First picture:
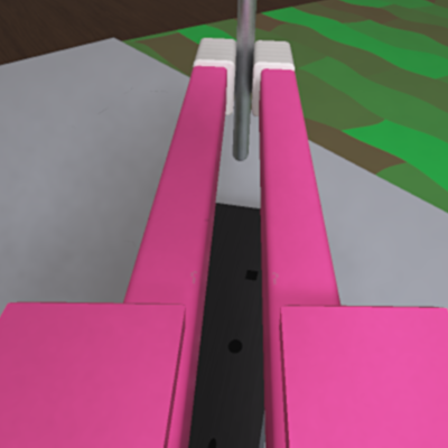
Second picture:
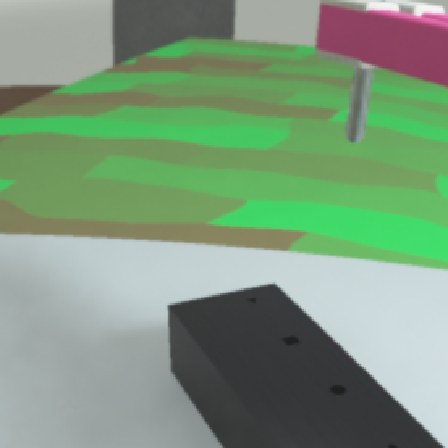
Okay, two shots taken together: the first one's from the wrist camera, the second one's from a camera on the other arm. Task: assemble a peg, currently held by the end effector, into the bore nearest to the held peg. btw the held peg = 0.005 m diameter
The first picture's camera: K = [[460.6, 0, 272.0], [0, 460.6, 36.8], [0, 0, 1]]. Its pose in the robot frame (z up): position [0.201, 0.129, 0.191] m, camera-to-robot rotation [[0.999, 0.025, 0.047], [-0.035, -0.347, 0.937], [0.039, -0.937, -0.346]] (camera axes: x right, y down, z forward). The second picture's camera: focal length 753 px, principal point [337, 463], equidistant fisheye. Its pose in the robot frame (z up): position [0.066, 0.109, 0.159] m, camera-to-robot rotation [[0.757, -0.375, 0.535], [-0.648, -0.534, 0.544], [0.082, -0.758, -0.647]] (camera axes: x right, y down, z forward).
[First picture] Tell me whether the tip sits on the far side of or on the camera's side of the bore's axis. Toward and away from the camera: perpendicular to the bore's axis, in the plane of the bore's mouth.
Far side
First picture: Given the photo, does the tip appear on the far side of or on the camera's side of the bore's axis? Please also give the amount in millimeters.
Far side, 4 mm
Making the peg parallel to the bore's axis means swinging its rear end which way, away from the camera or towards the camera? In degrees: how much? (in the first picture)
Away, 2°
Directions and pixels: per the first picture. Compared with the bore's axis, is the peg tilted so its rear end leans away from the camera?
No
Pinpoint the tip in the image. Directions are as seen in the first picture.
[240, 159]
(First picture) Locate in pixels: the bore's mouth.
[235, 346]
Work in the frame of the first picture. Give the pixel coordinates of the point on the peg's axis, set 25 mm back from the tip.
[243, 89]
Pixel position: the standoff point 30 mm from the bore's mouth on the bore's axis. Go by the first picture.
[236, 284]
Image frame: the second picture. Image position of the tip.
[353, 142]
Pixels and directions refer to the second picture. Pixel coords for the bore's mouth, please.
[337, 389]
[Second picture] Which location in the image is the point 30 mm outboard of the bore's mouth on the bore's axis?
[346, 304]
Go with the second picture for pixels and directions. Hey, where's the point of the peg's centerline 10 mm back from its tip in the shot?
[358, 106]
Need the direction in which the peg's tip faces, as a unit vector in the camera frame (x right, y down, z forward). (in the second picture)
[-0.13, 0.75, 0.66]
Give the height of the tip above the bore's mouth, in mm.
77 mm
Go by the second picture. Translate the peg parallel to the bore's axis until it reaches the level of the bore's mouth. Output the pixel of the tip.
[330, 383]
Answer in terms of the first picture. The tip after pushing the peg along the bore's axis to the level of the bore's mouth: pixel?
[236, 335]
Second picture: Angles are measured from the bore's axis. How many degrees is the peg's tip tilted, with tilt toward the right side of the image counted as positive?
-3°
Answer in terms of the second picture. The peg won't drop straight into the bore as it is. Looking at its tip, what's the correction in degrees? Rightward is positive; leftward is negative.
+3°
